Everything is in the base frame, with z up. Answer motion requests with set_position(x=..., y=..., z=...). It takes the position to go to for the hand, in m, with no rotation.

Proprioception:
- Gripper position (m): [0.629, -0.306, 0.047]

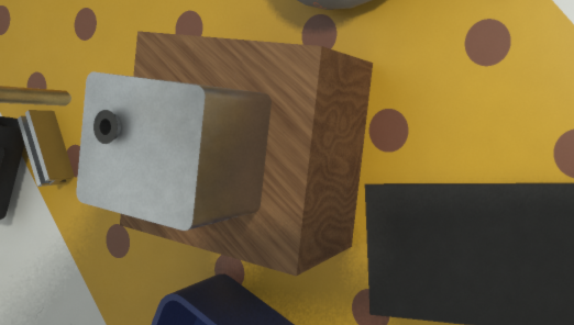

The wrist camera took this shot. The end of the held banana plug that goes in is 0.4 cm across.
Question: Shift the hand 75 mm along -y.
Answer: set_position(x=0.629, y=-0.381, z=0.047)
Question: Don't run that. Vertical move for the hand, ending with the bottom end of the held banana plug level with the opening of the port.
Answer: set_position(x=0.629, y=-0.306, z=0.039)
